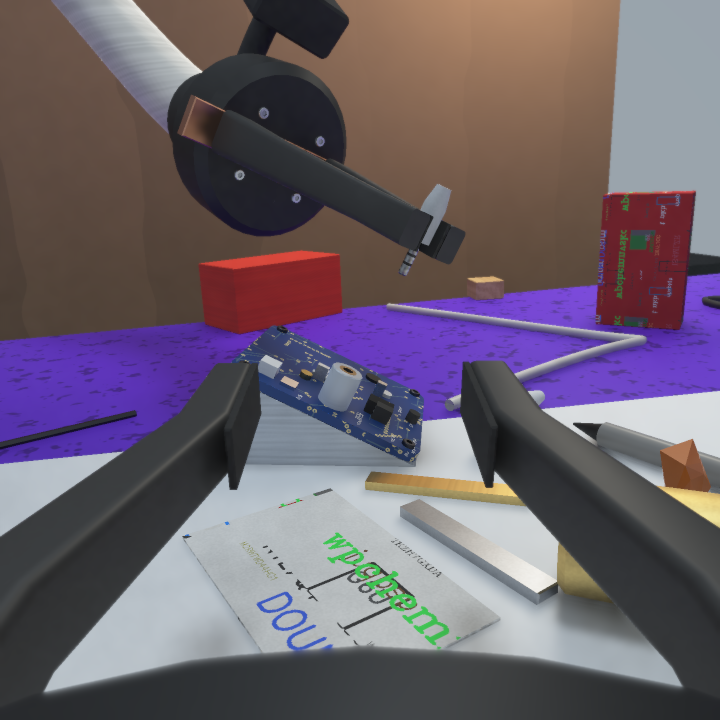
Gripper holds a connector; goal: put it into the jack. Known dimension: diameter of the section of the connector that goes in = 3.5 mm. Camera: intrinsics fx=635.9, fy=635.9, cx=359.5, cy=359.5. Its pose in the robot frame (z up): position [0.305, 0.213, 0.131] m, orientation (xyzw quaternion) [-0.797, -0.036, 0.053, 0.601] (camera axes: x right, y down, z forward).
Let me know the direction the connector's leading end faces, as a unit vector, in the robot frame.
[-0.46, 0.00, -0.89]

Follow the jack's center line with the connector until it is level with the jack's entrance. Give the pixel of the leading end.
[353, 373]

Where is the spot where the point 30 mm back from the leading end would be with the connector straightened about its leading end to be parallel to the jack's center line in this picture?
[438, 199]

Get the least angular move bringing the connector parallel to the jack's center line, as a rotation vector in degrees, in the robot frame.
[0, 0, 0]

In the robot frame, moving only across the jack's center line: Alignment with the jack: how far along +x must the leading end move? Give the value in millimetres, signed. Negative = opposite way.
-2.3

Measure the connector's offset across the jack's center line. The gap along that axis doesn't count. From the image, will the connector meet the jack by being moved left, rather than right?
Yes

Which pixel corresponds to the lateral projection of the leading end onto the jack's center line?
[395, 271]

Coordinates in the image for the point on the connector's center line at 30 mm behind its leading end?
[438, 199]

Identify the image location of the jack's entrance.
[348, 370]

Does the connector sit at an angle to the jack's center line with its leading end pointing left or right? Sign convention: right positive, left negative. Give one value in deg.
0

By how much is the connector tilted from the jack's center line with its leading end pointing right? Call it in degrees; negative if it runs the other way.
0
